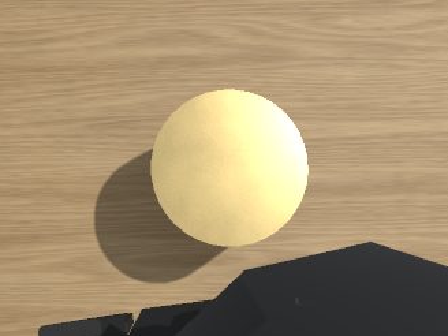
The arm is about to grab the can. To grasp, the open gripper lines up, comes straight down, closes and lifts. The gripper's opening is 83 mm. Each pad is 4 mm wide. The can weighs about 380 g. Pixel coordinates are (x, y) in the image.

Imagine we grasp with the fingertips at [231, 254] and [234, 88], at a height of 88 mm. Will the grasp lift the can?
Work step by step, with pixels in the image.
Way in: clear.
The fingers overlap it by 22 mm from their tips.
Width at the pads: 73 mm
Once gripped, the pads press on it head-on.
Weight: about 380 g
Center of mass: [223, 173], 3 mm horizontally from the middle of where it's gripped
The pads can hold that.
Answer: Yes
